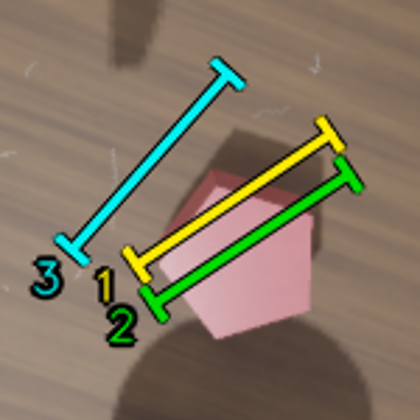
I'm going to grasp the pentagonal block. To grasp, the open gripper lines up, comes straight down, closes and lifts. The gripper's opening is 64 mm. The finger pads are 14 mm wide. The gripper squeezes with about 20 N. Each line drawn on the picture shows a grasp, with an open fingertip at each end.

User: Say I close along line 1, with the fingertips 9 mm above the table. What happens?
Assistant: It's held firmly, and lifts cleanly.
